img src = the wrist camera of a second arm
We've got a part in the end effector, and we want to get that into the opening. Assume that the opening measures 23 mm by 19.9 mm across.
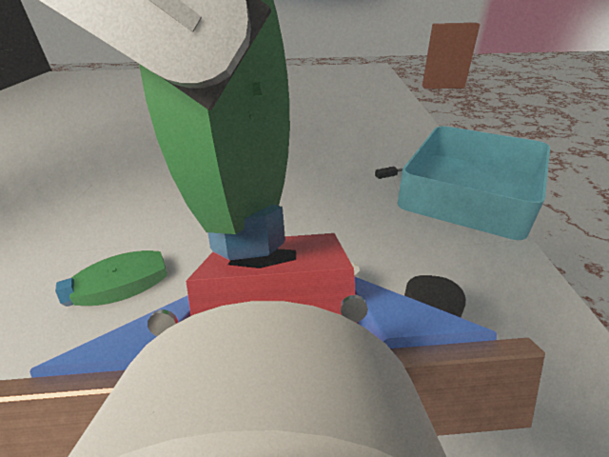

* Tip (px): [248, 247]
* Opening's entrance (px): [263, 257]
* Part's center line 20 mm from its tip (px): [240, 181]
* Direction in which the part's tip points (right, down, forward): [0.06, 0.95, 0.30]
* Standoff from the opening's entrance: 3.4 mm
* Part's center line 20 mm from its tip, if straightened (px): [241, 180]
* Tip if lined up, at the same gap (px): [262, 246]
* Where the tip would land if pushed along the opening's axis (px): [249, 258]
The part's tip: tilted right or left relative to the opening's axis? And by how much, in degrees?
1° right
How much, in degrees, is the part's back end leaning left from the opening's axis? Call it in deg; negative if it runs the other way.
+1
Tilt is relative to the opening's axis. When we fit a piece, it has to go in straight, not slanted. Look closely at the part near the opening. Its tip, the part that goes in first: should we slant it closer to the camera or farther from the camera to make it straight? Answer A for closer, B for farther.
A
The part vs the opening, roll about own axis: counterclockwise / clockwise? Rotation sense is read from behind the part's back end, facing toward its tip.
Clockwise
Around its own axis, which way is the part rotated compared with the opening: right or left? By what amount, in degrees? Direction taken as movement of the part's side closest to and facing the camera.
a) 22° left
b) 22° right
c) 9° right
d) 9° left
a
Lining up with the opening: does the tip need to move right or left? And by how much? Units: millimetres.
4.1 mm right
